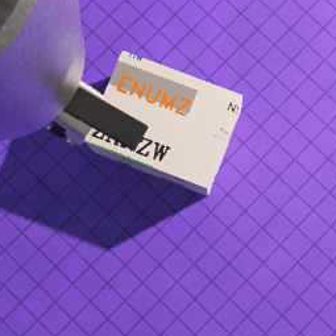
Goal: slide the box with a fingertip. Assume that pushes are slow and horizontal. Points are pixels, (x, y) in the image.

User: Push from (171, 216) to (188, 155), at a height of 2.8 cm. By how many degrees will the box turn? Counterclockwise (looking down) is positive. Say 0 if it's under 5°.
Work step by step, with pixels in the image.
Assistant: In the image, it goes mostly up.
The center of mass is at (166, 125).
The push's line passes right of the center of mass.
Pushing up, right of the center of mass, turns it counterclockwise.
Answer: 18
